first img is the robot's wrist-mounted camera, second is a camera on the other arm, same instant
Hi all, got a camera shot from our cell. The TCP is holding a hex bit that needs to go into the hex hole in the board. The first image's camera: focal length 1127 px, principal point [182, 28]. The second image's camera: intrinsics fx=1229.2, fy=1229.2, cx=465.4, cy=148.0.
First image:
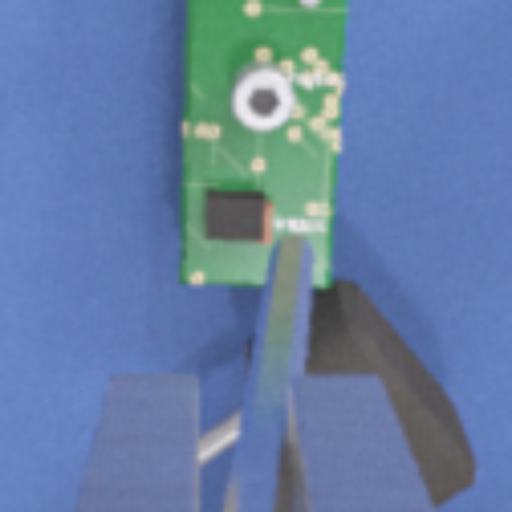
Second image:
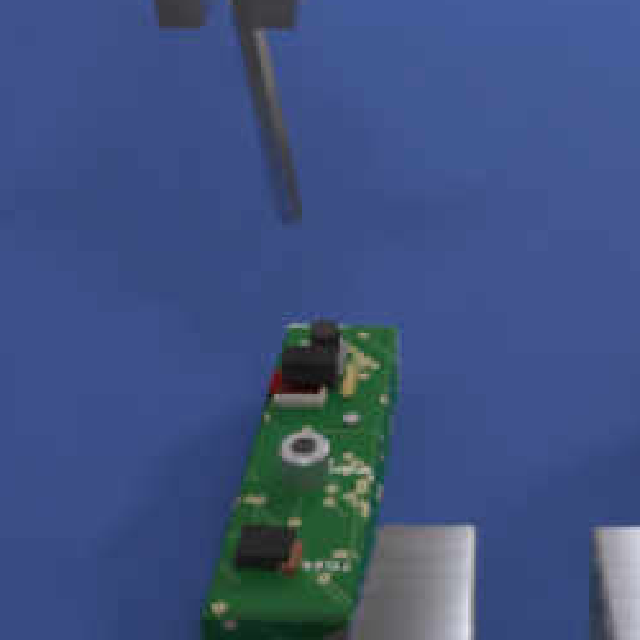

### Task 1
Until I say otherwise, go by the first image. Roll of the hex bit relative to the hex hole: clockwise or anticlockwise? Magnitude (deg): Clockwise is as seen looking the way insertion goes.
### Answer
Hard to tell from this view: somewhere between 20° clockwise and 11° anticlockwise. A closer look or another angle would help.

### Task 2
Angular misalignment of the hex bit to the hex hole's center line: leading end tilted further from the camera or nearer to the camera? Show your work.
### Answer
If it were straight, the hex bit would be seen about 25° from end-on
It's seen about 24° from end-on
Its tail end leans 25 - 24 = 1° nearer to the camera, so its leading end points further from the camera
Answer: further

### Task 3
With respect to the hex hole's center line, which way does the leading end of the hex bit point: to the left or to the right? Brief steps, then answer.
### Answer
Leading end at [292, 250]
30 mm back along its center line: [270, 415]
If it were straight, that would be at [323, 420]
The difference has a component of 51.1 px to the left
At about 13.23 px/mm, that's 51.1 / 13.23 = 3.9 mm
Its tail end leans asin(3.9 / 30) = 7° that way, so its leading end points to the right
Answer: right

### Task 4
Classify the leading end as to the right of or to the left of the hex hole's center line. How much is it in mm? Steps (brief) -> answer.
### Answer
Leading end at [292, 250], hex hole at [263, 102]
Gap along the axis ≈ 46.2 mm
Pushed straight in, it lands at [267, 110]
Its miss has a component of 2.0 px to the right
Scale that way ≈ 7.1 px/mm
Offset = 2.0 / 7.1 = 0.3 mm
Answer: 0.3 mm right
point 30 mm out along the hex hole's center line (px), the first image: [277, 180]
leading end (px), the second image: [290, 219]
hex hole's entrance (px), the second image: [303, 446]
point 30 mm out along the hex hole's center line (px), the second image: [294, 301]
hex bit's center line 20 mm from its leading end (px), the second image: [265, 103]
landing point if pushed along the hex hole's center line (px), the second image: [305, 450]

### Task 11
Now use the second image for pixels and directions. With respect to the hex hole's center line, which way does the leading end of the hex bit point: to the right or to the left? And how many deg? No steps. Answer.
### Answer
7° right

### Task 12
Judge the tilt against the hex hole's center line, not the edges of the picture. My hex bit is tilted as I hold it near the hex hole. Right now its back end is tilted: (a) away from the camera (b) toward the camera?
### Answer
a

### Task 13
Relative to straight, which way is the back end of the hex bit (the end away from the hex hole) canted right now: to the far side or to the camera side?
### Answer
Far side

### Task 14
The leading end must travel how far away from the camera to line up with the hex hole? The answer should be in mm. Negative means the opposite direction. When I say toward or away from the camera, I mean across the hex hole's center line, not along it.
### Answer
+1.3
